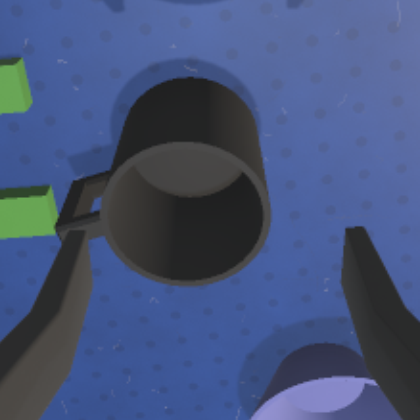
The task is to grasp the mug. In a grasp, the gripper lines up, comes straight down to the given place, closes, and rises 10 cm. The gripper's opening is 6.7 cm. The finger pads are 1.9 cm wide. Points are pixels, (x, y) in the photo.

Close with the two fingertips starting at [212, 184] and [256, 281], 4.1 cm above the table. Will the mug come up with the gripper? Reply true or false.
true
